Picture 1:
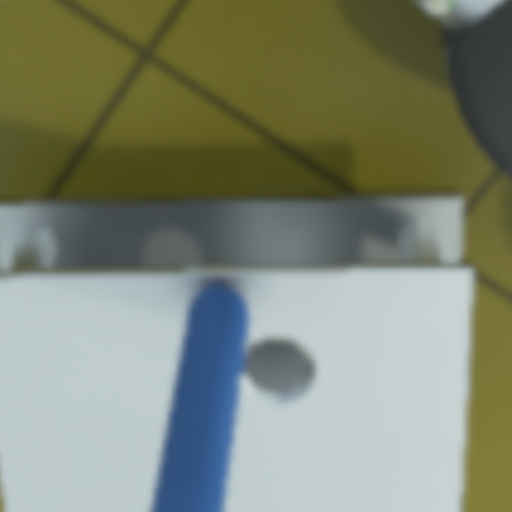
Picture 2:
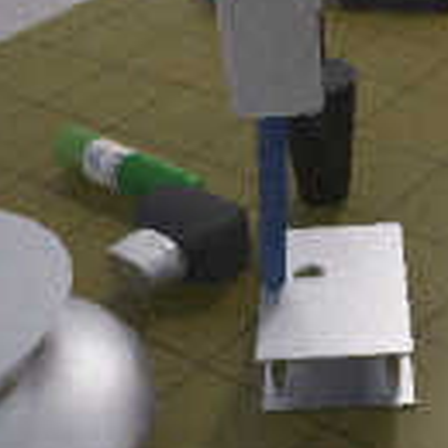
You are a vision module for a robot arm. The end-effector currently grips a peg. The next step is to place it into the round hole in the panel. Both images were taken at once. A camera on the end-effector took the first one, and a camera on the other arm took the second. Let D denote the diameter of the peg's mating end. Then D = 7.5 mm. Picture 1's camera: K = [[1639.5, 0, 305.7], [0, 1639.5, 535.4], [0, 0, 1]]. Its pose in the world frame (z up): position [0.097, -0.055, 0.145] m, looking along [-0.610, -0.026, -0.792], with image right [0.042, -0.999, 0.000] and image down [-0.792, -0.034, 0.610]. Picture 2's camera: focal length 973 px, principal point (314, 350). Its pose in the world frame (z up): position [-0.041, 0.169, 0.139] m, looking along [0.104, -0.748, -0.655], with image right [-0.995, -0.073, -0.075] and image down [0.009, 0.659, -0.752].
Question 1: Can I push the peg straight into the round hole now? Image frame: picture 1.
Not yet. Tilt the peg's rear end 3° to the right and 6° toward the viewer, pivoting on its tip. Move the peg 7.1 mm to the right and 9.7 mm away from the viewer. Then guide it straight in.
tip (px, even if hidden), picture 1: (221, 299)
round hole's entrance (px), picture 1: (276, 370)
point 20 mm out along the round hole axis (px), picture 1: (273, 464)
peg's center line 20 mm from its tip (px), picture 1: (204, 404)
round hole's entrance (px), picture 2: (309, 273)
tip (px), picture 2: (273, 288)
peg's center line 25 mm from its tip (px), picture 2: (272, 217)
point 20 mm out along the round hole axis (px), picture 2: (303, 215)
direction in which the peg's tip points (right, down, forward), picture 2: [-0.03, 0.71, 0.70]
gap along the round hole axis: 0.2 mm
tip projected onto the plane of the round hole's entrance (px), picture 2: (273, 288)
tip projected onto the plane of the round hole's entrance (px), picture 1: (221, 298)
